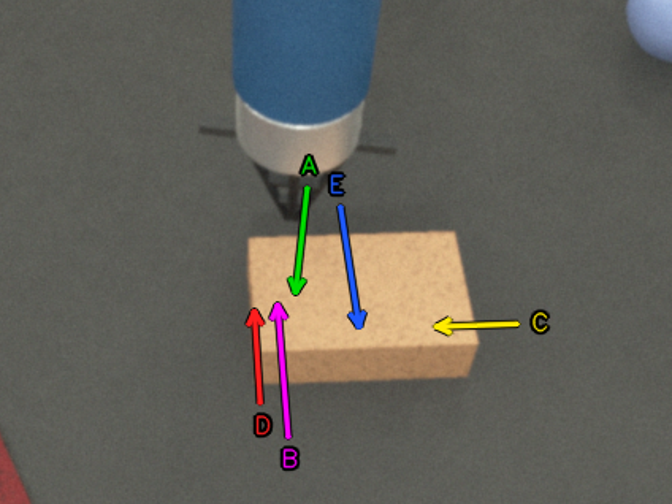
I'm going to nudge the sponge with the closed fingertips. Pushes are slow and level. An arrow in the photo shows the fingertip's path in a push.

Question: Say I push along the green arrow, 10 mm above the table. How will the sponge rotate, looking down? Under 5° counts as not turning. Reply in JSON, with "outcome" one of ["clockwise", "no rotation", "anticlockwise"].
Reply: {"outcome": "anticlockwise"}
